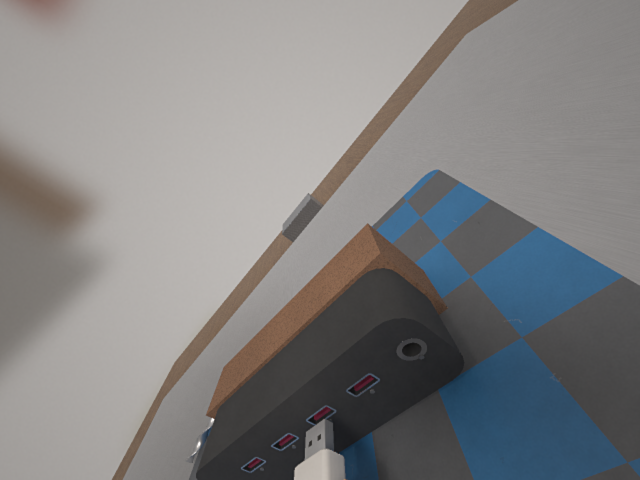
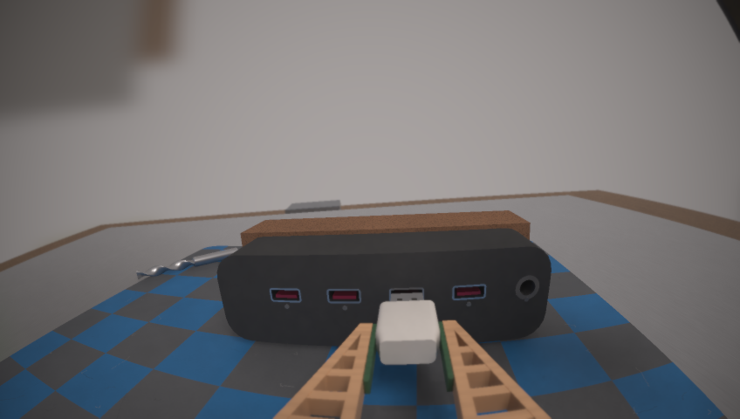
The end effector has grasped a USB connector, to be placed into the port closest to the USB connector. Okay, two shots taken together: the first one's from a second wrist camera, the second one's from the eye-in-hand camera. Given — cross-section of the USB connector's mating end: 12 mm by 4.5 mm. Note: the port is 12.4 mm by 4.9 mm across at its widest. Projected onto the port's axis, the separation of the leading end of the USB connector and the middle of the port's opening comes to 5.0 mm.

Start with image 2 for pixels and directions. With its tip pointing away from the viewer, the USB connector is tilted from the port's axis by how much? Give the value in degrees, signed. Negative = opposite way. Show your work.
If it were straight, the USB connector would be seen about 26° from end-on
It's seen about 25° from end-on
Its back end leans 26 - 25 = 1° toward the viewer, so its tip points away from the viewer
Answer: +1
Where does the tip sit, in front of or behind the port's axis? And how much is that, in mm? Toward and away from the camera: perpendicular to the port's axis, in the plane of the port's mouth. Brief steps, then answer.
Image 2: tip at (406, 298), port at (406, 295)
Image 1: tip at (319, 427), port at (320, 415)
Let g be the gap along the axis, d the offset away from image 2's camera, and s the offset to the right in image 2
s ≈ 0.1 mm
In image 2 it looks 1.2 mm out along the axis: 0.43 g + 0.91 d = 1.2
In image 1 it looks 3.9 mm out along the axis: 0.86 g + 0.33 d - 0.4 s = 3.9
Solving: g = 5.0 mm, d = -1.0 mm
Answer: In front, 1.0 mm
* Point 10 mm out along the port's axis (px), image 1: (321, 442)
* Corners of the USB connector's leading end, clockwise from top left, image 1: (305, 431), (324, 417), (333, 422), (314, 435)
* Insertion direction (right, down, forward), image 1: [0.00, -0.43, 0.90]
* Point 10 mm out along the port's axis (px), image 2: (406, 306)
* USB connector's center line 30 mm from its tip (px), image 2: (407, 340)
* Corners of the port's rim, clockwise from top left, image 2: (390, 290), (422, 289), (422, 300), (391, 301)
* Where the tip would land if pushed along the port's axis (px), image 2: (406, 292)
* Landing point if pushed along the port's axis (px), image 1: (319, 414)
